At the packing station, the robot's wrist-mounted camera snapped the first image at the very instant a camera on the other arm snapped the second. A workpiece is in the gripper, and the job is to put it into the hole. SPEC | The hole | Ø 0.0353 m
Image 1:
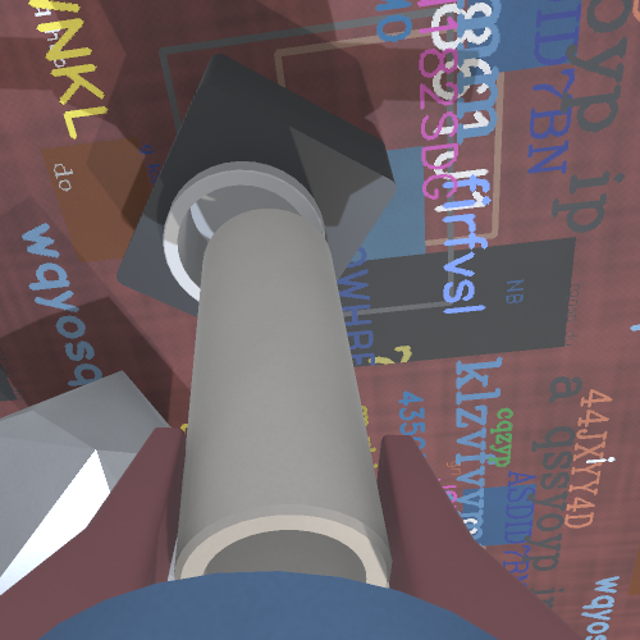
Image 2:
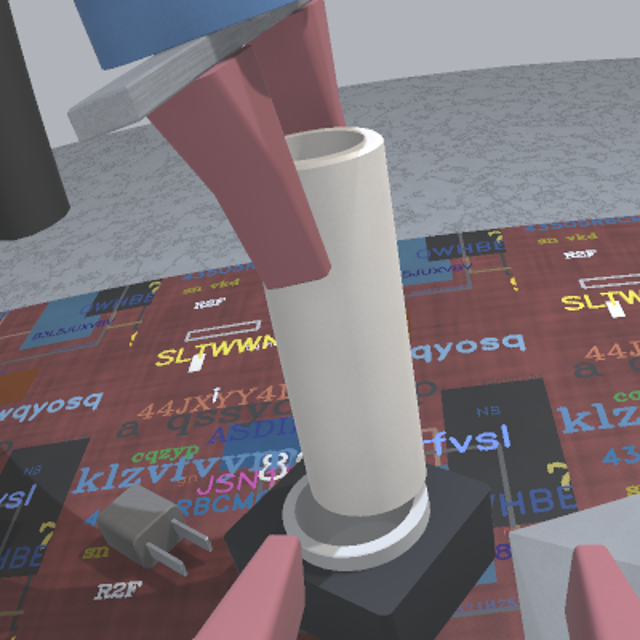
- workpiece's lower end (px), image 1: [267, 268]
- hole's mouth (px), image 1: [244, 248]
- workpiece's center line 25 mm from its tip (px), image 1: [270, 321]
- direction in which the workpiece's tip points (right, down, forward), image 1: [-0.04, -0.60, 0.80]
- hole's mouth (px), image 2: [353, 501]
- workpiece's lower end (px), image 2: [368, 477]
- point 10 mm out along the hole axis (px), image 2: [347, 475]
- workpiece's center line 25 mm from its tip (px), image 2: [355, 406]
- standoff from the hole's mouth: 3.4 mm
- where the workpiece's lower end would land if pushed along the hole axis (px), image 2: [370, 486]
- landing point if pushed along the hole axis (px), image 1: [268, 261]
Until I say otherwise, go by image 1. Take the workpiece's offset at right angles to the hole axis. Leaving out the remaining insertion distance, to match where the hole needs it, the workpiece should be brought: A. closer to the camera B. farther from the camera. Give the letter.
A
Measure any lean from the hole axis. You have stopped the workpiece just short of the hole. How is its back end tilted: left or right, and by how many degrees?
Right, 4°
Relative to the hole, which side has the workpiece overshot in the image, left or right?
Right
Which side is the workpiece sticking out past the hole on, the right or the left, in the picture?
right
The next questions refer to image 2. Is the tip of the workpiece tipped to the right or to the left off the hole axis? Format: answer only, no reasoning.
left
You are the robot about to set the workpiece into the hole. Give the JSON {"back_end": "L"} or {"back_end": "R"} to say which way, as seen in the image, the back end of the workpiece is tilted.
{"back_end": "R"}
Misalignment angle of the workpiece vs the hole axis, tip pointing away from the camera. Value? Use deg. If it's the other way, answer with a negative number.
-3
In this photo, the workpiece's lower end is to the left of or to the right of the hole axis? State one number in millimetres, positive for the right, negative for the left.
5.7
